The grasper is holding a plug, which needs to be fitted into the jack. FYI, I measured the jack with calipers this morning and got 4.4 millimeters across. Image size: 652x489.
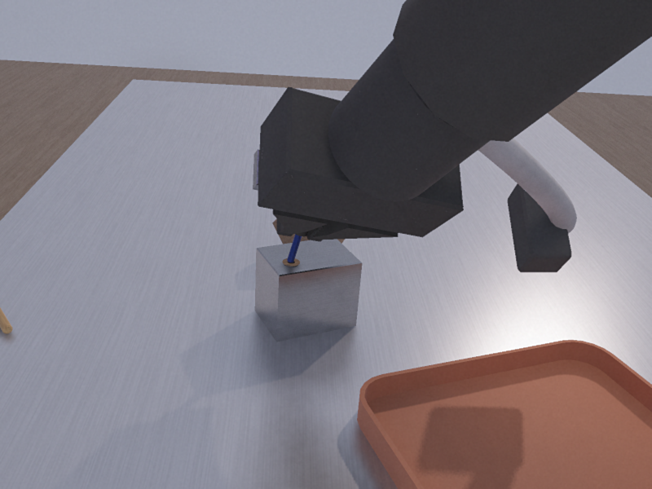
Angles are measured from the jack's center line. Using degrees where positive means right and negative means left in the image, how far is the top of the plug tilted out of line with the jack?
13.9°

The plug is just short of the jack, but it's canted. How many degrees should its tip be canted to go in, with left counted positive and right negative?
-13.9°

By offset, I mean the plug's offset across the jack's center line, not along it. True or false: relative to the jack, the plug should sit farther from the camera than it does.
True

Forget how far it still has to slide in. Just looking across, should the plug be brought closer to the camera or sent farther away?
farther away

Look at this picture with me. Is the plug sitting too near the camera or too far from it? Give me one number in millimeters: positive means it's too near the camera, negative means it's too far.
+3.2 mm
